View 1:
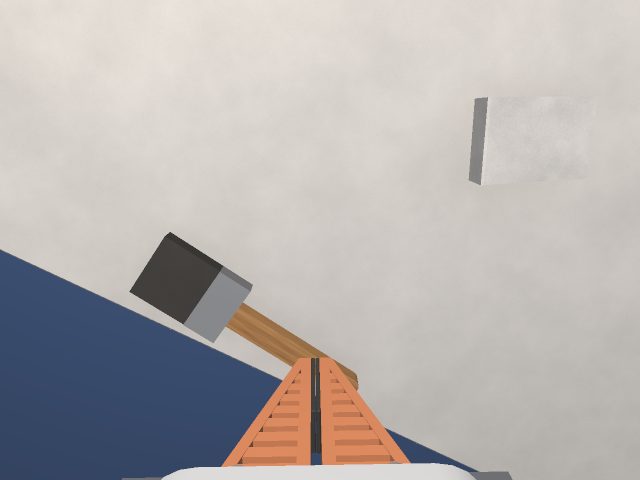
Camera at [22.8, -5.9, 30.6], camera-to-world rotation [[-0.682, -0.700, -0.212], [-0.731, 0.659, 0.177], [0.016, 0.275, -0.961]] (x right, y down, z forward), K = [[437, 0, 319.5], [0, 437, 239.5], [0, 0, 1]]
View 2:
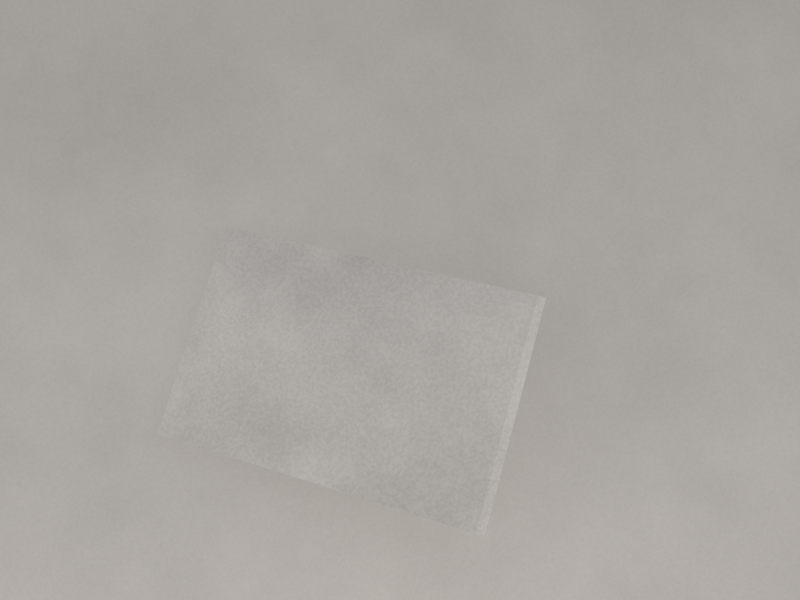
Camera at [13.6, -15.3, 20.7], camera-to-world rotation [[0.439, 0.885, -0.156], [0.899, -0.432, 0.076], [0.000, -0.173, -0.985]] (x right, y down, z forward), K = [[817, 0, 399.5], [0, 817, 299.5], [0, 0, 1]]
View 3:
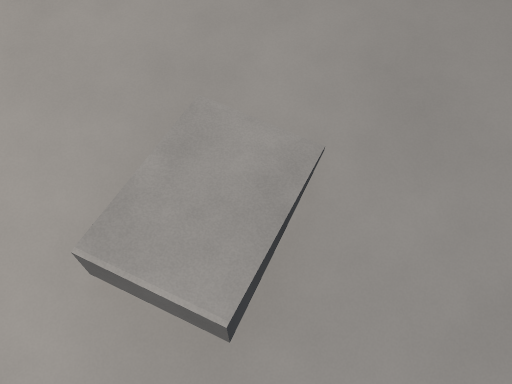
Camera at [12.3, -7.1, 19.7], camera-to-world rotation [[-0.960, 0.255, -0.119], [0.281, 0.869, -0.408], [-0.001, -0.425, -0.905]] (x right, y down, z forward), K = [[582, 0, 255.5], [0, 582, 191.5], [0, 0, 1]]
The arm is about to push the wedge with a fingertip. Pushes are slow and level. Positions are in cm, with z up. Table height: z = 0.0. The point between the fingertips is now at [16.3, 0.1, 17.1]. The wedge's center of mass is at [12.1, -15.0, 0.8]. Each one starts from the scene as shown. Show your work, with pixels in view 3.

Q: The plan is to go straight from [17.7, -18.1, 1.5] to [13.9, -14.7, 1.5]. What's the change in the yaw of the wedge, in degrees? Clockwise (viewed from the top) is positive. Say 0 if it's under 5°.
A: Center of mass: [197, 224]
Path: [17, 177] to [144, 237]
Looking along the push, its line passes 1.4 cm right of the center of mass.
Pushing on the right turns it counterclockwise.
Answer: -13

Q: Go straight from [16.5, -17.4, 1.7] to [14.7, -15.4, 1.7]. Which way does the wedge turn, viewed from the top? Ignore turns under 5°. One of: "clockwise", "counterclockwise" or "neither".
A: Center of mass: [197, 224]
Path: [54, 184] to [117, 223]
Looking along the push, its line passes 1.6 cm right of the center of mass.
Pushing on the right turns it counterclockwise.
Answer: counterclockwise
